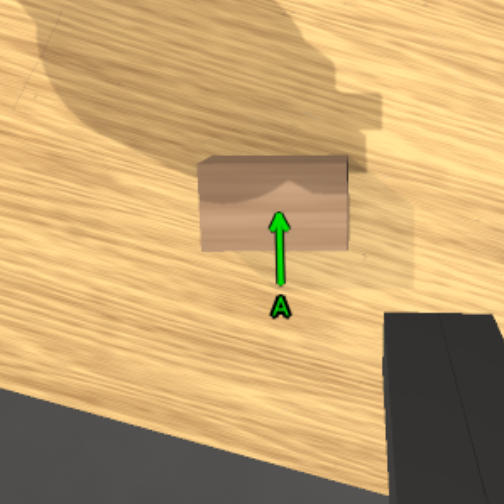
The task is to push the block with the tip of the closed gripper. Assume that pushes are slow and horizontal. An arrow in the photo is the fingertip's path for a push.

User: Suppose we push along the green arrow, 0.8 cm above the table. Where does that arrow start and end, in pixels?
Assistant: From [280, 282] to [278, 215]

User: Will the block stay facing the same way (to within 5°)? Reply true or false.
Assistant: true
